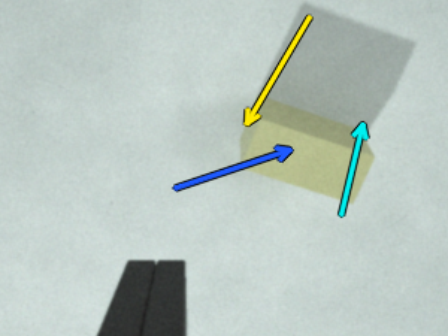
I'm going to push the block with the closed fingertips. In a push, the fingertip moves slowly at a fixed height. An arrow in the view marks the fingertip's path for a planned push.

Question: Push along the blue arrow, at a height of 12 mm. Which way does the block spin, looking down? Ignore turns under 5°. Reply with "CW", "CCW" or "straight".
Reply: CW
